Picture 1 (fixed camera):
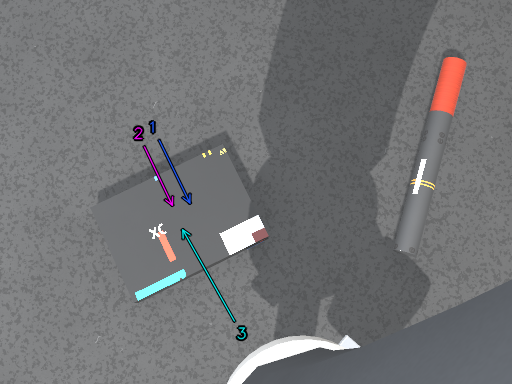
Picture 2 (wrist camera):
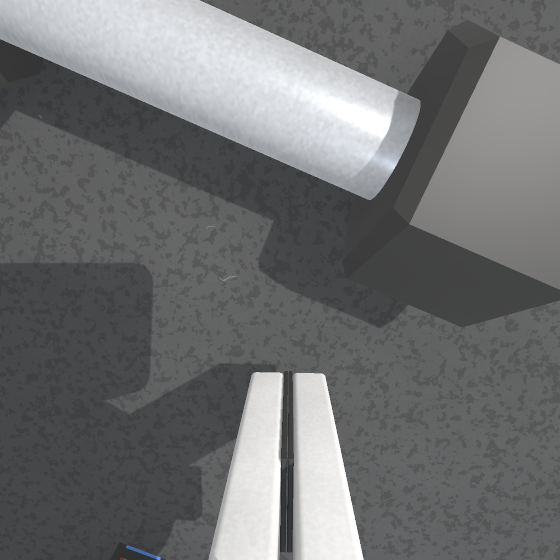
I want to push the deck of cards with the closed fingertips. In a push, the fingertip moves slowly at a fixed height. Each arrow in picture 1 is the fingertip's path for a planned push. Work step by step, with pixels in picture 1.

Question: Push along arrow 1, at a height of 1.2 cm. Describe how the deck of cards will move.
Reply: Center of mass: [180, 223]
Path: [159, 140] to [189, 202]
Looking along the push, its line passes 1.1 cm left of the center of mass.
Pushing on the left turns it clockwise.
Answer: It slides, and turns clockwise by about 15° (seen from above).
